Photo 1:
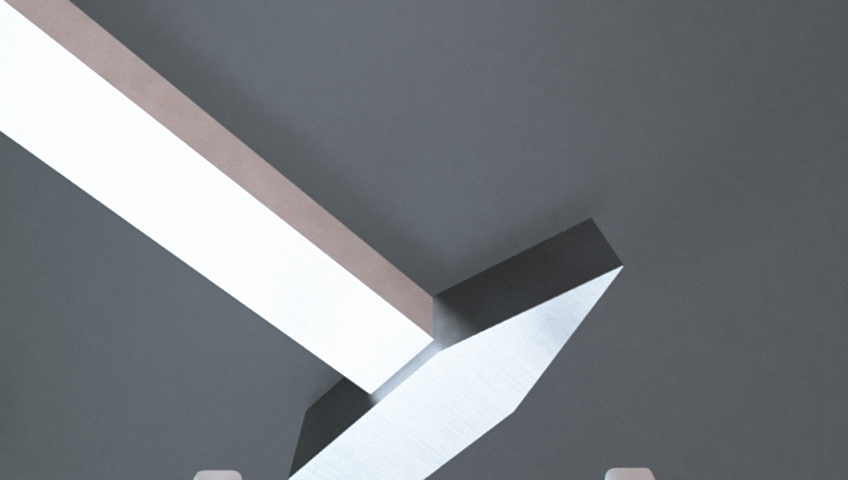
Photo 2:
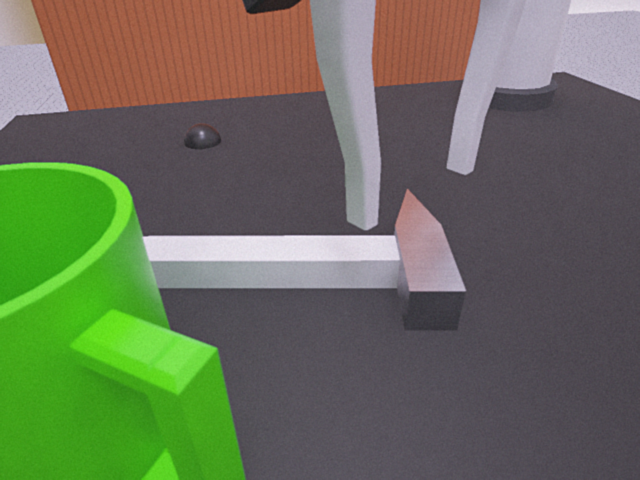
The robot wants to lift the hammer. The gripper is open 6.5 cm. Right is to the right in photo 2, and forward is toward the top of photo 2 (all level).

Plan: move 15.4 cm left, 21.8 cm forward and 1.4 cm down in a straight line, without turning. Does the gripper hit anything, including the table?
No.
